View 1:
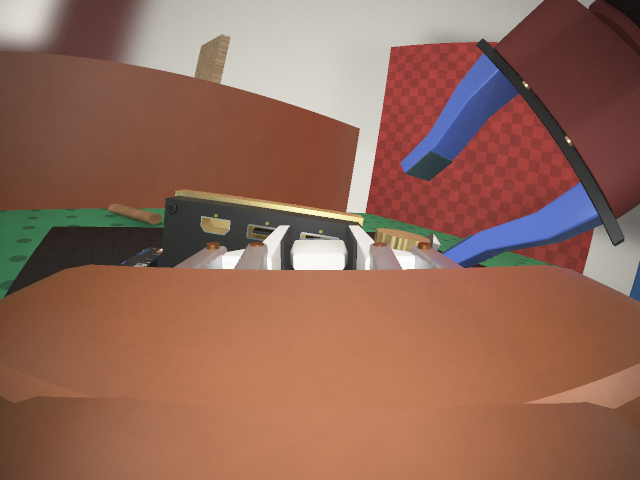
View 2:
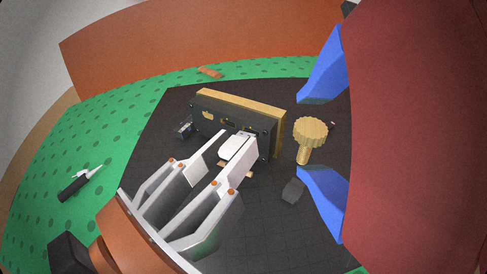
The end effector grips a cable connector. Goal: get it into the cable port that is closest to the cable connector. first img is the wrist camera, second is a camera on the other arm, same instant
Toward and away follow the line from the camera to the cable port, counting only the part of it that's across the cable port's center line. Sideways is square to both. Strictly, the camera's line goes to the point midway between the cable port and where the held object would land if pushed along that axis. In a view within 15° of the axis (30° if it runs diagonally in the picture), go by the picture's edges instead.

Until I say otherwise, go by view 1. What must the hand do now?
Turn the cable connector 9° clockwise, as seen from its rear end. Then slide it straight in.
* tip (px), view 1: (319, 244)
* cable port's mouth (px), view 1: (319, 242)
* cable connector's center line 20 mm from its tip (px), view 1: (319, 252)
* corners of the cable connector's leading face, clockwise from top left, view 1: (300, 238), (337, 238), (337, 249), (300, 249)
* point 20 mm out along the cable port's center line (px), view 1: (319, 250)
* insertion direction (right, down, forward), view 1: [0.00, -0.20, 0.98]
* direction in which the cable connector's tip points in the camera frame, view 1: [0.00, -0.21, 0.98]
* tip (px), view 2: (248, 134)
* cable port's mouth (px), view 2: (250, 131)
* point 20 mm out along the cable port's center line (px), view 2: (240, 143)
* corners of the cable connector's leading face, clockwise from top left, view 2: (239, 130), (256, 134), (256, 139), (240, 134)
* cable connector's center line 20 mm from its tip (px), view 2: (237, 146)
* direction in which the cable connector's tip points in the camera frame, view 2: [0.53, -0.59, 0.61]
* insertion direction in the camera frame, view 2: [0.53, -0.59, 0.61]
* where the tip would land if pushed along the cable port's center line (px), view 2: (250, 131)
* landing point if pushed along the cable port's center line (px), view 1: (319, 242)
